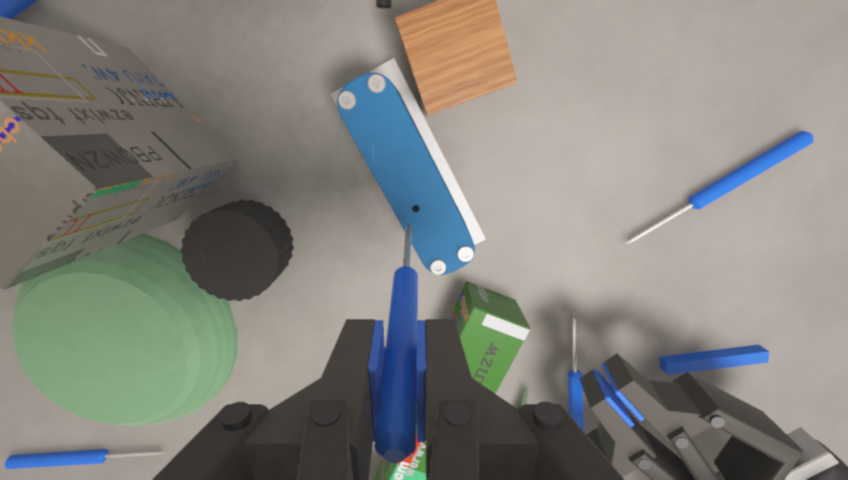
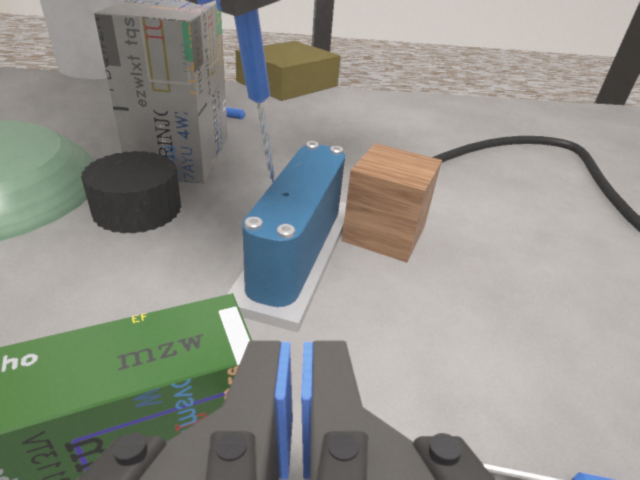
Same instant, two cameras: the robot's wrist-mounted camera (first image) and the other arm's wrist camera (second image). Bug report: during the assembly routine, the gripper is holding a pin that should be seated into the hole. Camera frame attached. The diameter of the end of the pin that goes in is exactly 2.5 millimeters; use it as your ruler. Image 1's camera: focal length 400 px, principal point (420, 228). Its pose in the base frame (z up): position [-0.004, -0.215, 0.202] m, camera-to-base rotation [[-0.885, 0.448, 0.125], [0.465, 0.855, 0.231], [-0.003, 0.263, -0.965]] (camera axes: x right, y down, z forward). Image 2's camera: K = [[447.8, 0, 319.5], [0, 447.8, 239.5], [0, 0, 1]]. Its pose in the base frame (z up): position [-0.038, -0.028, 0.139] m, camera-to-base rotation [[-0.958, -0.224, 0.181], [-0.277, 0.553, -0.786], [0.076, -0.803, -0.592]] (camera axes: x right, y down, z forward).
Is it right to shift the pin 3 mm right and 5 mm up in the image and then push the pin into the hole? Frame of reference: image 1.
No. Swing the pin's back end 11° up in the image, pivoting on its leading end. Then make that move, and slide it straight in.
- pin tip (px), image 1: (408, 224)
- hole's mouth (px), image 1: (415, 208)
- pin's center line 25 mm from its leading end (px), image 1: (407, 255)
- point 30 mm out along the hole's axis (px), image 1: (414, 227)
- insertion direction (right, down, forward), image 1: [0.00, -0.26, 0.96]
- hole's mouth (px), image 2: (285, 194)
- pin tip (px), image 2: (272, 182)
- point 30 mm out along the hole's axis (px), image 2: (287, 127)
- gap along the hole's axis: 6 mm
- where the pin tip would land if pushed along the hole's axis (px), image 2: (272, 195)
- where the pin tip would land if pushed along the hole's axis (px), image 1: (409, 220)
